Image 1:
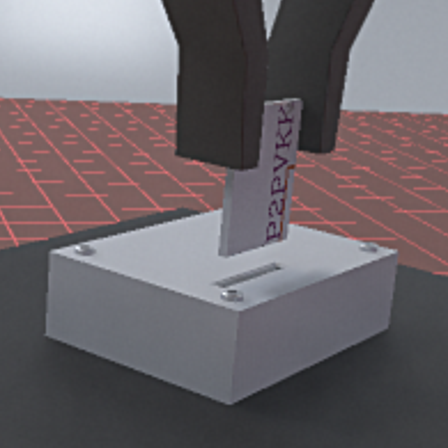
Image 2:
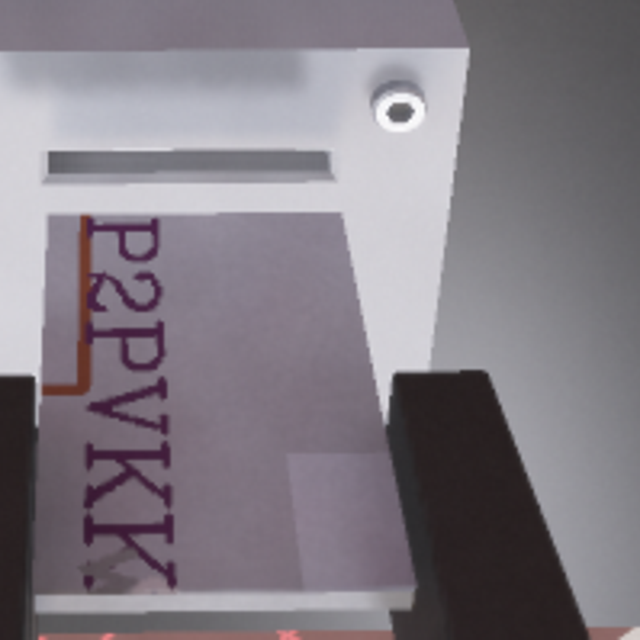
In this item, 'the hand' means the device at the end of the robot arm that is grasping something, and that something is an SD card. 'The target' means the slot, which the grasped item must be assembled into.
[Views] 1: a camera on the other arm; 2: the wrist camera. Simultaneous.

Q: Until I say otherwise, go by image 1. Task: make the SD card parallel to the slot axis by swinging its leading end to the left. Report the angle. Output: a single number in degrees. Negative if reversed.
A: 0
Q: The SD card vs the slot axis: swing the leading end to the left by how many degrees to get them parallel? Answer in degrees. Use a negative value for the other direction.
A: 0
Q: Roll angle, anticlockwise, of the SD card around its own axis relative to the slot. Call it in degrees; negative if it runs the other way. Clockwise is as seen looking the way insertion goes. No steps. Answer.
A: 0
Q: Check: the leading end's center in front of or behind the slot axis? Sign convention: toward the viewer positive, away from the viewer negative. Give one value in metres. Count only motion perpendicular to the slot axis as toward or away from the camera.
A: 0.0000
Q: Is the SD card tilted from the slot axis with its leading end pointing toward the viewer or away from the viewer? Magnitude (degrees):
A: 0 deg
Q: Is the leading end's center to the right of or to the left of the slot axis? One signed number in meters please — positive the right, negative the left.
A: 0.0000
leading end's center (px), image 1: (253, 247)
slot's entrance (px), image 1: (251, 274)
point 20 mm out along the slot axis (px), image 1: (260, 186)
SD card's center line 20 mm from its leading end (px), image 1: (263, 158)
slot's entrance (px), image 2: (190, 166)
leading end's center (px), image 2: (194, 221)
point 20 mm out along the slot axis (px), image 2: (205, 360)
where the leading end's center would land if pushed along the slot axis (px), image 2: (190, 166)
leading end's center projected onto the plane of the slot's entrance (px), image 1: (251, 274)
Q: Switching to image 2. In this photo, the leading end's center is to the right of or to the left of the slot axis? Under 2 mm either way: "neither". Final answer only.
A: neither
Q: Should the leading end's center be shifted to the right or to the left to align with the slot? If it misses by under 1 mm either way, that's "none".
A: none
